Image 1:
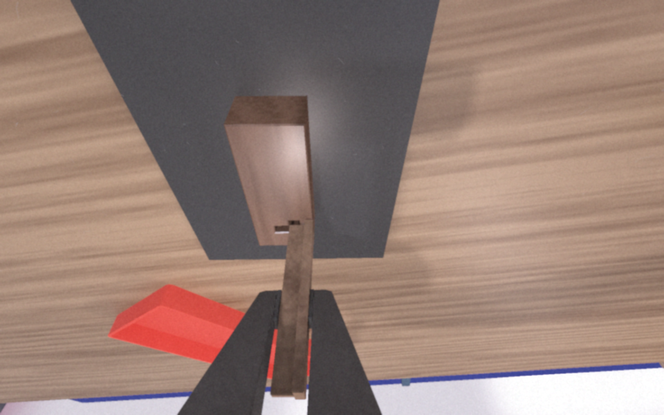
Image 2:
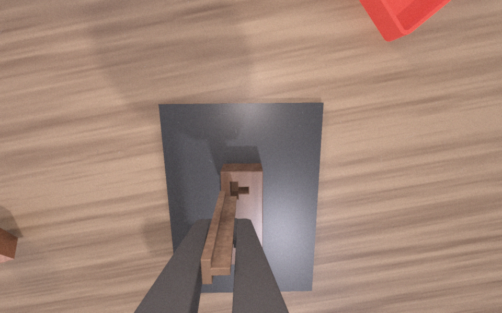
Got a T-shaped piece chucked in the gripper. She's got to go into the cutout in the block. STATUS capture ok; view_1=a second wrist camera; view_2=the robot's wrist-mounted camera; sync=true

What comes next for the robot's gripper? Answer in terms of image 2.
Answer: Shift the T-shaped piece 7 mm right and 6 mm closer to the camera. Then guide it straight in.
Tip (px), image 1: [301, 226]
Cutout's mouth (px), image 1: [287, 229]
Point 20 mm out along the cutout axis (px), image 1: [284, 262]
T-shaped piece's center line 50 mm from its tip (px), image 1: [293, 327]
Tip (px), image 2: [228, 198]
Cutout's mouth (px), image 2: [239, 190]
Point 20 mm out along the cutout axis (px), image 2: [238, 202]
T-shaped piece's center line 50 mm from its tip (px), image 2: [221, 239]
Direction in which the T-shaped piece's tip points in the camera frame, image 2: [-0.03, -0.23, 0.97]
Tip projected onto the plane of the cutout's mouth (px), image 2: [228, 197]
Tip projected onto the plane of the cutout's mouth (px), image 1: [302, 223]
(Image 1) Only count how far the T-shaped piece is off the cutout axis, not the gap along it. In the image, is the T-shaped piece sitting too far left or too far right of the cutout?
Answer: Right
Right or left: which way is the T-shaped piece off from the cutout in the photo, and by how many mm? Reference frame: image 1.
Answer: Right, 7 mm
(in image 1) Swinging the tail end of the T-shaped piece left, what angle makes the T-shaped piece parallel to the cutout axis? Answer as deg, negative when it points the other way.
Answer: -1
